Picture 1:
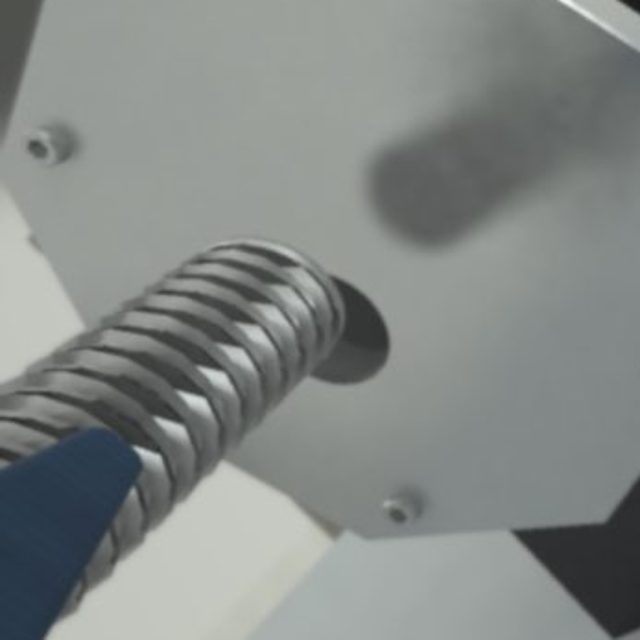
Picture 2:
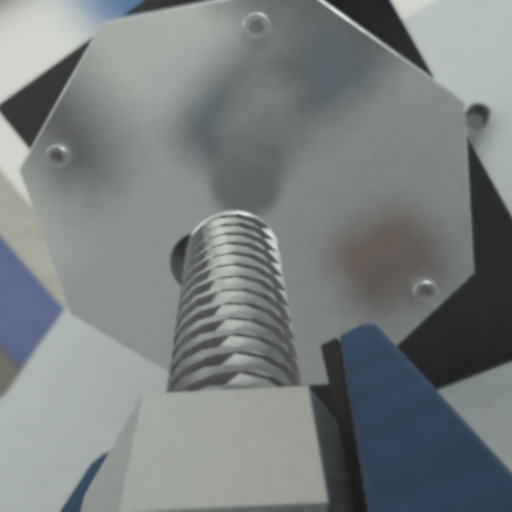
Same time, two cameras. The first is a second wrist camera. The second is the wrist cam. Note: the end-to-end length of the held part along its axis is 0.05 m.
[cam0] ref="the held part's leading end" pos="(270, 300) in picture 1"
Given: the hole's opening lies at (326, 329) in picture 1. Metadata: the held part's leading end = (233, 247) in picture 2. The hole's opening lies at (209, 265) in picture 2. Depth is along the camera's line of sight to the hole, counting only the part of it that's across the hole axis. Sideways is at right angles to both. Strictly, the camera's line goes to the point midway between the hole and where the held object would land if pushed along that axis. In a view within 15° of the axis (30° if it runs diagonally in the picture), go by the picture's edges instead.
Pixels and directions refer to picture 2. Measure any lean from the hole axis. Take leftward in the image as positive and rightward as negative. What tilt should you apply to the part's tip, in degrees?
-5.8°

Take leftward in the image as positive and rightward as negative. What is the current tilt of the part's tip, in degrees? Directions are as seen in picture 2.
5.8°

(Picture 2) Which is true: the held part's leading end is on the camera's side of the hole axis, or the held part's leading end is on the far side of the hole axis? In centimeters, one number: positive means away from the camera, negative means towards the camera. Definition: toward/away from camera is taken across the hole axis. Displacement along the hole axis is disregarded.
-1.3

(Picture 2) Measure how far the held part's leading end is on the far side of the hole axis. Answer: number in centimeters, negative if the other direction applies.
-1.3
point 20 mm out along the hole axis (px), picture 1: (175, 450)
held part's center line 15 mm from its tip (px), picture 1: (146, 403)
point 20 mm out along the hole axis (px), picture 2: (192, 338)
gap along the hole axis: 1.2 cm
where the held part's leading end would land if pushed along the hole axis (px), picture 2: (238, 214)
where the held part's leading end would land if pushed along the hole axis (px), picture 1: (351, 243)

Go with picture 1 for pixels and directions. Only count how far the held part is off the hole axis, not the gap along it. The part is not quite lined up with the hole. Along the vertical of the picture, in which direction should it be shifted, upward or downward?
Downward
